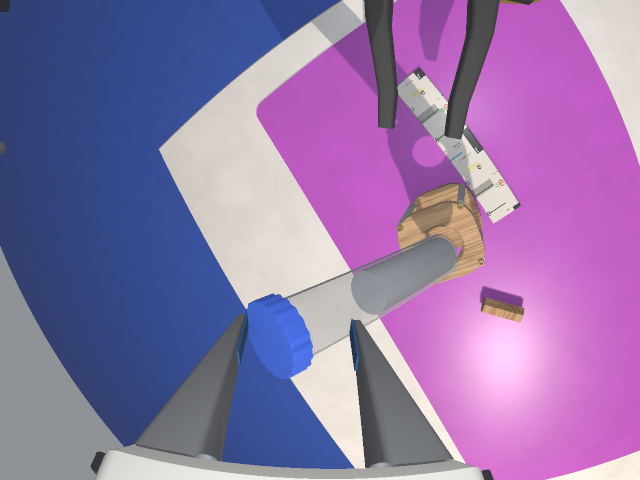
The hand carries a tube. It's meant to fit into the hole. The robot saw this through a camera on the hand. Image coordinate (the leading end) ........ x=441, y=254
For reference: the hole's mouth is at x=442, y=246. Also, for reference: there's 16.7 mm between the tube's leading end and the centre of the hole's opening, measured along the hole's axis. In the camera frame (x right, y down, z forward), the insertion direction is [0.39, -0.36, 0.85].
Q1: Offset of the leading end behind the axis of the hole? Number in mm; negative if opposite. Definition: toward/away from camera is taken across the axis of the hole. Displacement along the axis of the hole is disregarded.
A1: -1.9

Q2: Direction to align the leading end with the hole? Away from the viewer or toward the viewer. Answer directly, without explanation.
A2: away

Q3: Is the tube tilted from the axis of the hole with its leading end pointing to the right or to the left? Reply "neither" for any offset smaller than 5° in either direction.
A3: right

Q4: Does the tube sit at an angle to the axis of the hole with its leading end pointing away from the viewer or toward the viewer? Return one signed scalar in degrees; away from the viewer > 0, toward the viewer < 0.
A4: 0

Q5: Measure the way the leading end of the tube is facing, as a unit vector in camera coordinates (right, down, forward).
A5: [0.75, -0.23, 0.62]

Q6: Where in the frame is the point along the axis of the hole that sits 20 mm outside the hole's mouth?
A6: x=439, y=259

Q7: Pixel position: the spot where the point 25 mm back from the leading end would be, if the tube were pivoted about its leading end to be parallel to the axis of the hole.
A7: x=437, y=272

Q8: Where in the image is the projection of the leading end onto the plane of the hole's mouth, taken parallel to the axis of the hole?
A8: x=443, y=243
